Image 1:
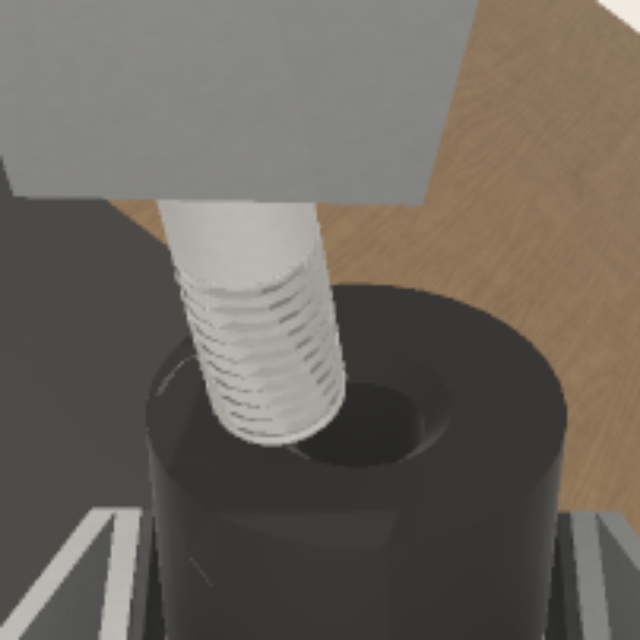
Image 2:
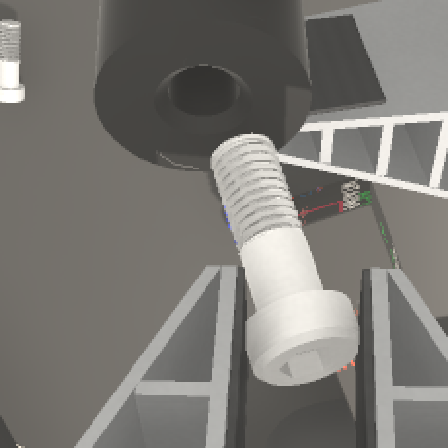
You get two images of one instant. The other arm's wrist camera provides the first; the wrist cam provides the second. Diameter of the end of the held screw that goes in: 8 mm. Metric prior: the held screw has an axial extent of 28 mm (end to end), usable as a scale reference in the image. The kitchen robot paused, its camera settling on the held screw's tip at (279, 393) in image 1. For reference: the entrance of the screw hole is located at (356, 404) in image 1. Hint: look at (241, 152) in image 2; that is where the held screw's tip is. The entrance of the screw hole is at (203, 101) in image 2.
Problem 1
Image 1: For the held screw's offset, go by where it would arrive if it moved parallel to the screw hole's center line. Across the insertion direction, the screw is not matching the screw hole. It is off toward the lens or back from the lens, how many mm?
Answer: Toward the lens, 4.3 mm.
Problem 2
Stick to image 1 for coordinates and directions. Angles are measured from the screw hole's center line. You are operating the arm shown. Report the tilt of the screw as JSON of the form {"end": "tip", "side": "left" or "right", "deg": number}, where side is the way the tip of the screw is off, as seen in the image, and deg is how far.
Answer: {"end": "tip", "side": "right", "deg": 6}
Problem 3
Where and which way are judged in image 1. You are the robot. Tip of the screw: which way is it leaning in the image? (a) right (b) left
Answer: a
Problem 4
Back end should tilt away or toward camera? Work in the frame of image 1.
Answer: away
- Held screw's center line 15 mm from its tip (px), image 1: (238, 211)
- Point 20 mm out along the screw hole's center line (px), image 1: (357, 112)
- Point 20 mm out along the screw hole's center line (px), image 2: (205, 236)
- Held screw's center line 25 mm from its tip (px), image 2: (301, 335)
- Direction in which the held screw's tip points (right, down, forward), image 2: [-0.27, -0.84, 0.48]
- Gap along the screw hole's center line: 4.3 mm
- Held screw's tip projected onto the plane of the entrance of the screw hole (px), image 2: (240, 126)
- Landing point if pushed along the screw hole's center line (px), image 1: (281, 450)
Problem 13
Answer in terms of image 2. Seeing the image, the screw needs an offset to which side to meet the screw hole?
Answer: The left
